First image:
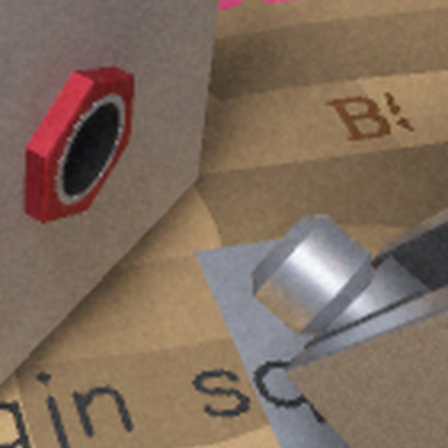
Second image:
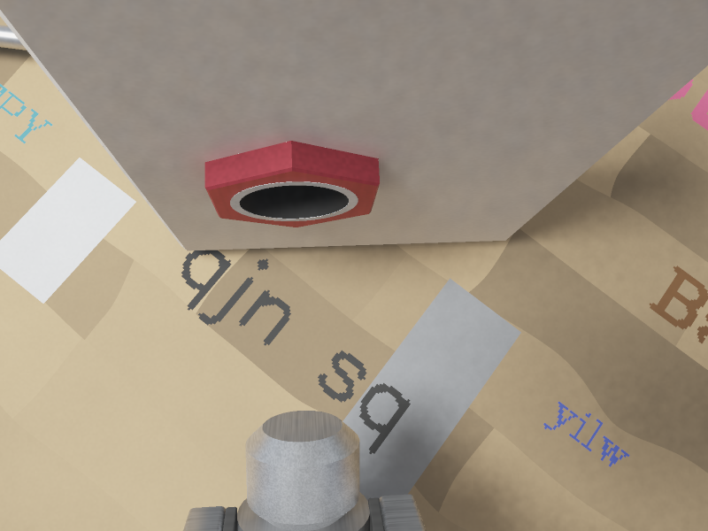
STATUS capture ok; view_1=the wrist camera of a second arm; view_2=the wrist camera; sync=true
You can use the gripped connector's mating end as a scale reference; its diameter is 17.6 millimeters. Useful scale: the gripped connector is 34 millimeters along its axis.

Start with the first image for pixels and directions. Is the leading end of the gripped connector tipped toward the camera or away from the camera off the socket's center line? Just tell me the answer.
toward

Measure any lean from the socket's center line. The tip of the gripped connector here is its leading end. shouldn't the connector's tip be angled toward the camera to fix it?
no

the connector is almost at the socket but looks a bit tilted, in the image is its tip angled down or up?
its tip is angled up.

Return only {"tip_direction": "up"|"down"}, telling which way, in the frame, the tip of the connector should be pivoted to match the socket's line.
{"tip_direction": "down"}
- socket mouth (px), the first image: [91, 149]
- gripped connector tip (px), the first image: [277, 243]
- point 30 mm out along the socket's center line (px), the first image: [244, 228]
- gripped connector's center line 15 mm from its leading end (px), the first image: [351, 309]
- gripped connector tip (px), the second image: [302, 425]
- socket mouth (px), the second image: [294, 203]
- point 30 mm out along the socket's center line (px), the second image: [300, 386]
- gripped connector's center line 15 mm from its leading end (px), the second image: [304, 515]
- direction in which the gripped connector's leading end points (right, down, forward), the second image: [0.00, -0.99, -0.15]
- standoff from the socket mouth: 35.9 mm
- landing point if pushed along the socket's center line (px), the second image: [295, 202]
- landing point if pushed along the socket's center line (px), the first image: [91, 148]

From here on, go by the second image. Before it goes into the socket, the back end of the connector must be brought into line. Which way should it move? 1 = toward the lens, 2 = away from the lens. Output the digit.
1

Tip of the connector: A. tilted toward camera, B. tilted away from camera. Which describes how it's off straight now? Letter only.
A
